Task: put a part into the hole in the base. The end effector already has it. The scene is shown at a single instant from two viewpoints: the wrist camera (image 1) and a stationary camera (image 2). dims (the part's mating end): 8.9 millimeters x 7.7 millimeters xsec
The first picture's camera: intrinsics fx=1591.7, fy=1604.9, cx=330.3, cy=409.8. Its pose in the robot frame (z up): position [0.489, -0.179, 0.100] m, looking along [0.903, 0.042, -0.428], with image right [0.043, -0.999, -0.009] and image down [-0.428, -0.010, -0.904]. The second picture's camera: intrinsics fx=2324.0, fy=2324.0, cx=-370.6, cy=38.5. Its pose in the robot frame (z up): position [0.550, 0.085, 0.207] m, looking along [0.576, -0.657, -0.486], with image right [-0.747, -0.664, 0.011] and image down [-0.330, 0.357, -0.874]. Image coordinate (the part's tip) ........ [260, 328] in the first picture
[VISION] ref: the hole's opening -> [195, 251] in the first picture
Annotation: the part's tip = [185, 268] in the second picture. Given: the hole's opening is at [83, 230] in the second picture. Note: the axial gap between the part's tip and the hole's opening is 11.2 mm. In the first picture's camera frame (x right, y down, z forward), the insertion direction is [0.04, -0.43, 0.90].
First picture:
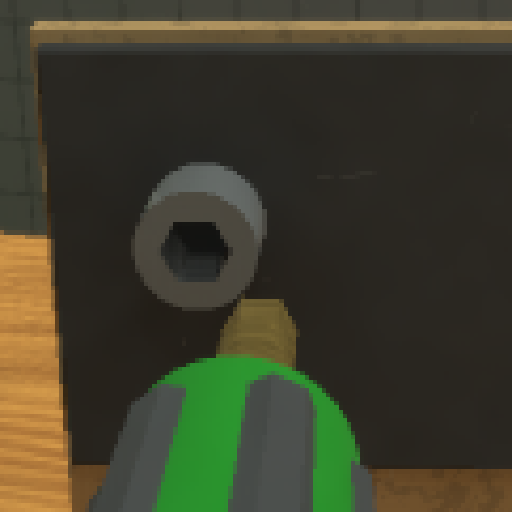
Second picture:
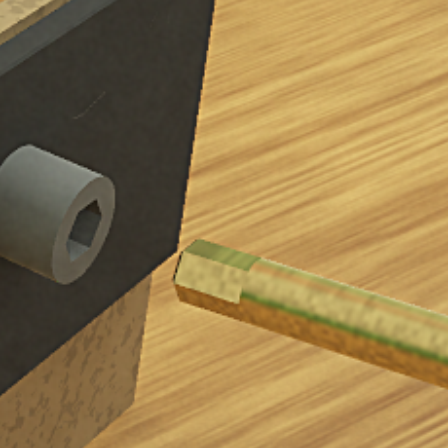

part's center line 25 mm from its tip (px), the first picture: [249, 397]
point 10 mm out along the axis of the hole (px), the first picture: [185, 280]
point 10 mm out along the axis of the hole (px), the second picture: [148, 258]
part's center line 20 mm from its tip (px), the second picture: [324, 313]
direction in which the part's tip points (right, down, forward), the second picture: [-0.77, -0.23, 0.59]
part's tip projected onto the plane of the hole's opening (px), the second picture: [114, 237]
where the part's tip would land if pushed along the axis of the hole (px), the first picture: [268, 294]

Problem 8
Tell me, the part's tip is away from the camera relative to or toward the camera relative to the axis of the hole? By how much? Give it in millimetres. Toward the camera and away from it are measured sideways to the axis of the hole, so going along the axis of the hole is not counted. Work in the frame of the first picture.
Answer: 2.8 mm away

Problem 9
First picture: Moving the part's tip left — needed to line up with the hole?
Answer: yes

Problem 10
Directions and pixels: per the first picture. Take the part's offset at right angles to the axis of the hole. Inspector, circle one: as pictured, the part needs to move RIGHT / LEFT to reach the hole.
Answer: Left

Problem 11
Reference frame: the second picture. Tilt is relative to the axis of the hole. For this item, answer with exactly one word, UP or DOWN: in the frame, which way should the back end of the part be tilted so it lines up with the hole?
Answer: DOWN
